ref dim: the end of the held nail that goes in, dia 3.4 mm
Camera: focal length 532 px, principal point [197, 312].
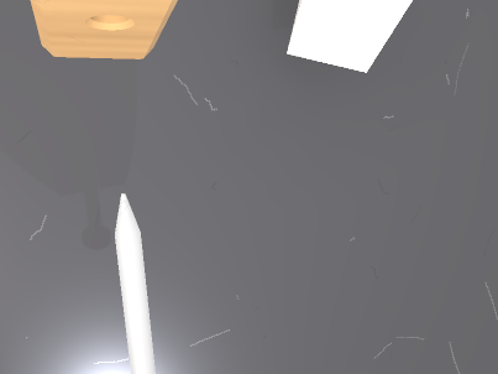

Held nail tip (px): [123, 193]
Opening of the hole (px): [110, 22]
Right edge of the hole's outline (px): [129, 23]
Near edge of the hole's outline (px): [109, 16]
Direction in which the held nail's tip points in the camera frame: [-0.08, -0.97, -0.25]
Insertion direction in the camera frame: [-0.02, -0.97, -0.22]
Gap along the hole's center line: 18 mm
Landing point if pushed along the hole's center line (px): [115, 42]
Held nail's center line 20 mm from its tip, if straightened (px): [131, 343]
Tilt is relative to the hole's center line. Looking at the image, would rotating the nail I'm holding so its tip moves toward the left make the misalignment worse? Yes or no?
Yes
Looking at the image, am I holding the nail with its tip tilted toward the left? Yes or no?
Yes
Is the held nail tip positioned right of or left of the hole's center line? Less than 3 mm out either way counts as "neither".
neither
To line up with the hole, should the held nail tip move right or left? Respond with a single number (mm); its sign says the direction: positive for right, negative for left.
0
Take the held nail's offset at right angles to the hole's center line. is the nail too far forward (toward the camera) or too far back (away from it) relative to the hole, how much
too far back, 8 mm
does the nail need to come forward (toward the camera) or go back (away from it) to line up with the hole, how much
forward, 8 mm
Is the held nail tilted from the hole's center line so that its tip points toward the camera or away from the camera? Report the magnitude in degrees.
Toward, 1 degree
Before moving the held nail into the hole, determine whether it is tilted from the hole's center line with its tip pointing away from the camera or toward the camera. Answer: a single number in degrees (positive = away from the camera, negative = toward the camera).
-1
